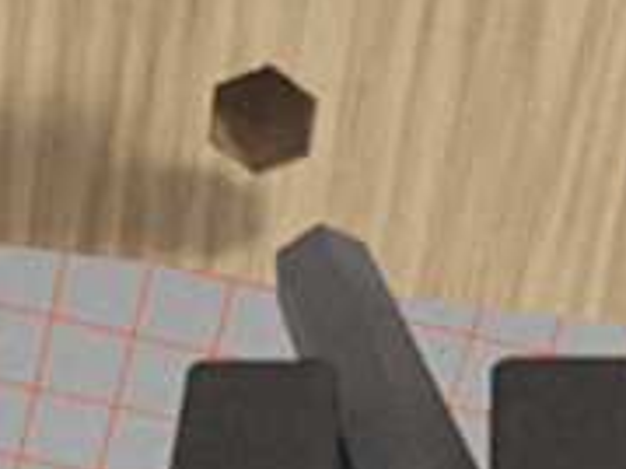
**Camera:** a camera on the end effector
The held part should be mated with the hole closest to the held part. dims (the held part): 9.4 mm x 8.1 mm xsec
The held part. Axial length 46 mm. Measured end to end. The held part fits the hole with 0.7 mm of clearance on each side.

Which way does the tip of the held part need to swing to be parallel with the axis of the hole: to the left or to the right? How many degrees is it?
8° right
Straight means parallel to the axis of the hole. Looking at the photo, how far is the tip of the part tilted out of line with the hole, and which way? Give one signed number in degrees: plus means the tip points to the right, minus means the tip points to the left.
-8°
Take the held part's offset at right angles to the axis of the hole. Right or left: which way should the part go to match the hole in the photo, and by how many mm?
Left, 4.9 mm
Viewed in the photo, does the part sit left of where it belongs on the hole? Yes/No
No
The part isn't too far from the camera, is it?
Yes, it is.
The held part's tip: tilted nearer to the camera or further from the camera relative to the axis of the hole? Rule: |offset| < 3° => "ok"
ok
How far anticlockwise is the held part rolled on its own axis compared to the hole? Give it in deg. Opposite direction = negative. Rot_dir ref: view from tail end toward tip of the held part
10
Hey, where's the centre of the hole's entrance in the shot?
[261, 121]
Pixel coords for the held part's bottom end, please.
[320, 268]
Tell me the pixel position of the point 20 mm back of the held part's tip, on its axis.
[364, 373]
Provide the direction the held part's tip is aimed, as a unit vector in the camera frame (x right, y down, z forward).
[-0.19, -0.40, 0.89]
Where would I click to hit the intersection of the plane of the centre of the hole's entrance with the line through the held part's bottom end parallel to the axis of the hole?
[317, 224]
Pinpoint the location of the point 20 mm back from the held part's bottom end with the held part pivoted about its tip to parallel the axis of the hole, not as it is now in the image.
[327, 371]
